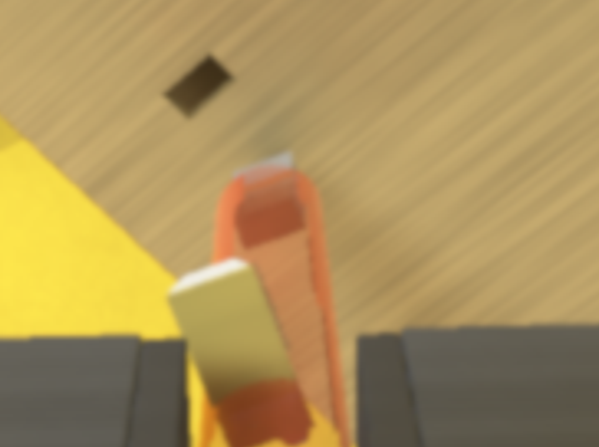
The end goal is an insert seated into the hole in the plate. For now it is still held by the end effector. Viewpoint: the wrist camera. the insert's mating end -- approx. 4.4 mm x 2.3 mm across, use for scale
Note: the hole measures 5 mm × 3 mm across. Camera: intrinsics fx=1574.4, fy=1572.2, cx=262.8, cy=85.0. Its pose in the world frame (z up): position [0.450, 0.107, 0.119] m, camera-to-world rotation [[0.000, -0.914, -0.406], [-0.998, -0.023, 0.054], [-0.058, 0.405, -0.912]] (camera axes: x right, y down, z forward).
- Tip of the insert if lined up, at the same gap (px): [198, 93]
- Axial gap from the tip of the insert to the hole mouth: 1.1 mm
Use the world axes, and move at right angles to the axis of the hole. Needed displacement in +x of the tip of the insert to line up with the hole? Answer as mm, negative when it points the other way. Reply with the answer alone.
6.0
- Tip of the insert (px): [267, 167]
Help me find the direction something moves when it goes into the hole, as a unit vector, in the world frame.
[0.00, 0.00, -1.00]
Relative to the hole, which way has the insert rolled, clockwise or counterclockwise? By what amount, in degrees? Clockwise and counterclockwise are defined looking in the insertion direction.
Clockwise, 22.4 deg
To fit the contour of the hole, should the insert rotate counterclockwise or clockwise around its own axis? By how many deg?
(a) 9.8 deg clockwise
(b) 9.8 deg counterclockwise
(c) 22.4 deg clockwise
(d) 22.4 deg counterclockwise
d
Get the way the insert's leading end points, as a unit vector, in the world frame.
[-0.18, 0.06, -0.98]
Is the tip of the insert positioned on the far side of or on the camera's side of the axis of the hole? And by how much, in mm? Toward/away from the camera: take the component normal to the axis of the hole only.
Far side, 5.0 mm
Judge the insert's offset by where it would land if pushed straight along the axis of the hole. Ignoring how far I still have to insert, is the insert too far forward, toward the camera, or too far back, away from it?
It's too far back.
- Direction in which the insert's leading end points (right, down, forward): [0.00, -0.24, 0.97]
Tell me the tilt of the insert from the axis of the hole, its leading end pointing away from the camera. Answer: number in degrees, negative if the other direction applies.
10.7
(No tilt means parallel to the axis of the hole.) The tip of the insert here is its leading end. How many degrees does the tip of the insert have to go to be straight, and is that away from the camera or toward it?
10.7°, toward the camera
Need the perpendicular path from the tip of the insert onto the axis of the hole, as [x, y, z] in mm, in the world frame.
[6.0, 5.2, 0.0]
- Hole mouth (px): [199, 87]
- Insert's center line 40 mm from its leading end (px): [272, 394]
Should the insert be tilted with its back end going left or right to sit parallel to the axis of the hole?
Left
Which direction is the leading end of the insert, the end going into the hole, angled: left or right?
left
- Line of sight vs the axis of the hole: 24.7 deg
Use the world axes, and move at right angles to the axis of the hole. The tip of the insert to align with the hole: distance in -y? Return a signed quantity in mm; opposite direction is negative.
-5.2
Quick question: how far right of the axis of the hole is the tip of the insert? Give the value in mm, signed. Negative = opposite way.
6.1
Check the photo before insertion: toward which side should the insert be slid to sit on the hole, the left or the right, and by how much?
The left, 6.1 mm
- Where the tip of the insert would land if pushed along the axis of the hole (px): [268, 160]
